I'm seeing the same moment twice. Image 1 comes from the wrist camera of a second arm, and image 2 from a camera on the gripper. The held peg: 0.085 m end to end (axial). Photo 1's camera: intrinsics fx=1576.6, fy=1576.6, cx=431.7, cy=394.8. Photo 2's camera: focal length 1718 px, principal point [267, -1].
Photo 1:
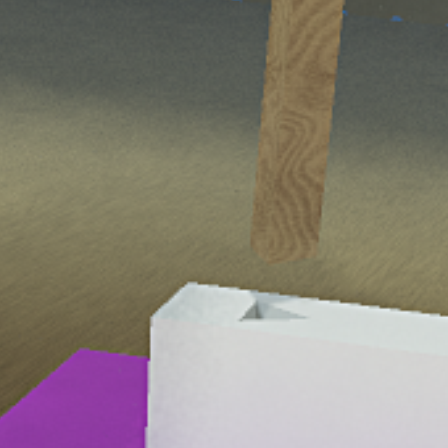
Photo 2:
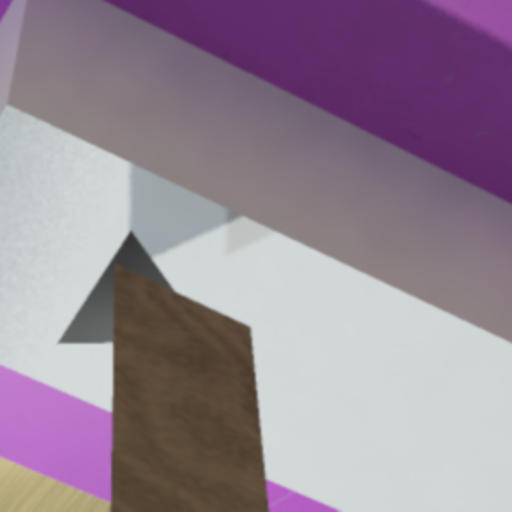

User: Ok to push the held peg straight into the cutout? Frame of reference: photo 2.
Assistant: Not yet. Turn the held peg 28 deg clockwise, as seen from its tail end. Move the held peg 0.0028 m left and 0.0057 m farther from the camera. Then slide it straight in.
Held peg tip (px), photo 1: [278, 255]
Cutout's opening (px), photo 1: [269, 313]
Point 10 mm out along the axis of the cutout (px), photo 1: [271, 269]
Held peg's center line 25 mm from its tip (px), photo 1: [289, 143]
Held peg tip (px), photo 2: [160, 327]
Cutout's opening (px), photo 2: [133, 305]
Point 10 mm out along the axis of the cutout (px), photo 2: [130, 365]
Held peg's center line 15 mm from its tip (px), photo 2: [162, 430]
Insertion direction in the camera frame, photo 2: [-0.04, -0.43, 0.90]
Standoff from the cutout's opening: 0.0114 m
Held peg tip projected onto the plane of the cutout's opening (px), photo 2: [161, 260]
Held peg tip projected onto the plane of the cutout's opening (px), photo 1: [274, 305]
